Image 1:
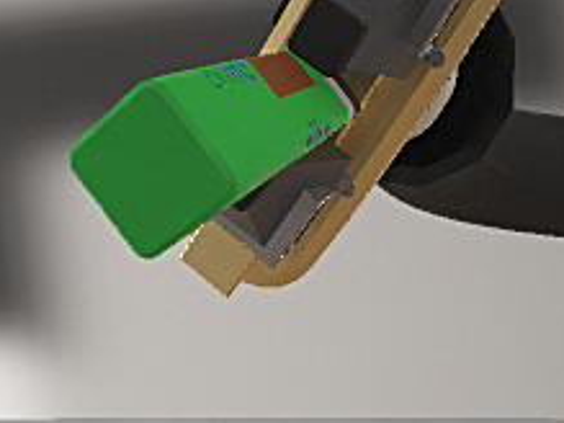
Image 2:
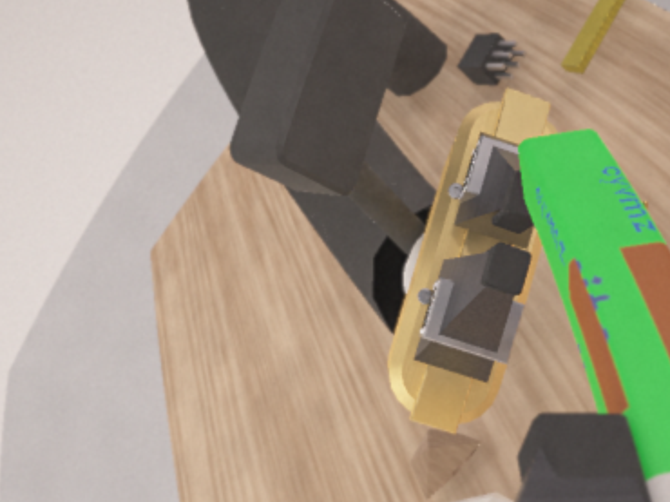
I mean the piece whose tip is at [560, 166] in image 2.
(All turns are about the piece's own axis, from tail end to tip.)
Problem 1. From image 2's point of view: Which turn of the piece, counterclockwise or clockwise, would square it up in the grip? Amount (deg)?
17° clockwise

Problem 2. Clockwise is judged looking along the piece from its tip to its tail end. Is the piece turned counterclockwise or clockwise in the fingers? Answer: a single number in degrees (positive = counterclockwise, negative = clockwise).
-17

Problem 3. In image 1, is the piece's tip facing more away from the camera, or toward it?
Toward
